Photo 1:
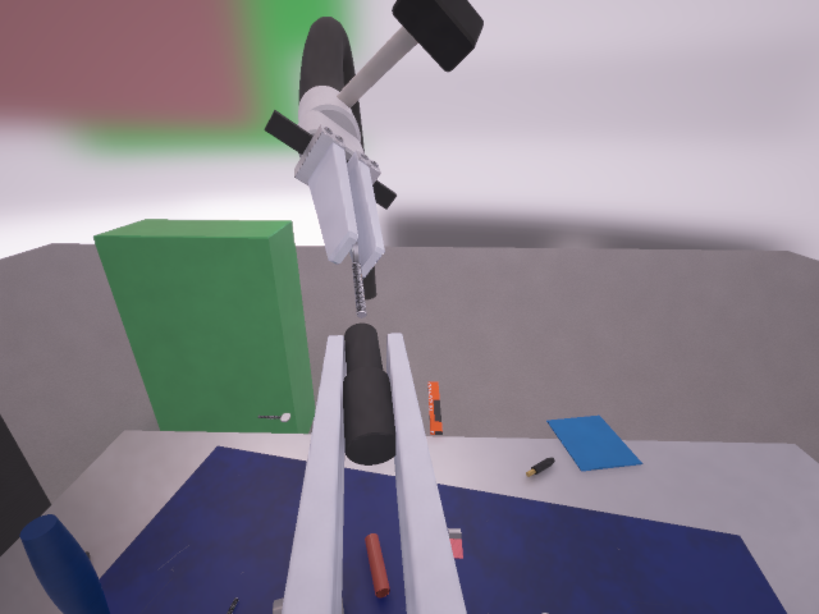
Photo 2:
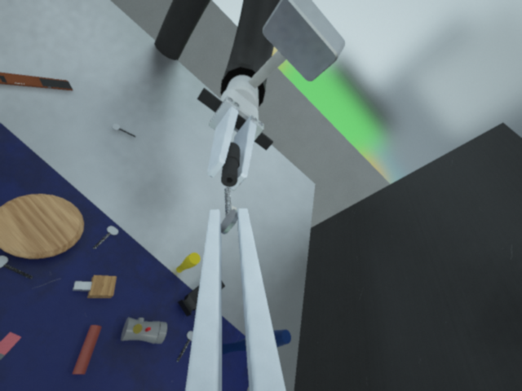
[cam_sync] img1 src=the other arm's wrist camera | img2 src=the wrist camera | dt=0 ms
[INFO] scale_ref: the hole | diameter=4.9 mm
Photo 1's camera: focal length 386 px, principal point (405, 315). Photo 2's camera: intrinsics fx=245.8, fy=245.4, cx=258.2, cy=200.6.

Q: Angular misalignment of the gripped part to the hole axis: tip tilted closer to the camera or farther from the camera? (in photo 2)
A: Farther
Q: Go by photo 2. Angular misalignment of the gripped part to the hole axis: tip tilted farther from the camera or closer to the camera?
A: Farther
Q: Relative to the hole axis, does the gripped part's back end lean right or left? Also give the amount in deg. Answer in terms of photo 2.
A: Right, 4°
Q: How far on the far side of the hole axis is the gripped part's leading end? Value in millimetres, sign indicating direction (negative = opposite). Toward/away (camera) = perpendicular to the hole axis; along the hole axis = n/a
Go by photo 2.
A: -1
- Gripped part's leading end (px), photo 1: (361, 315)
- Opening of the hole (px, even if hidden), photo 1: (361, 335)
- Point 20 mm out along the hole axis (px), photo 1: (357, 303)
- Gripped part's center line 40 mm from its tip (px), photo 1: (355, 253)
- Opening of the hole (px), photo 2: (229, 180)
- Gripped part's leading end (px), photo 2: (227, 189)
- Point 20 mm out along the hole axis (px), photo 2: (228, 197)
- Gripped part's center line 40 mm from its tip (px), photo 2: (229, 225)
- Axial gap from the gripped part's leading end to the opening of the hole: 12 mm
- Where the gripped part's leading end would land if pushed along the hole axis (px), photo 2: (228, 179)
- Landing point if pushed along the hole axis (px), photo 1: (364, 335)
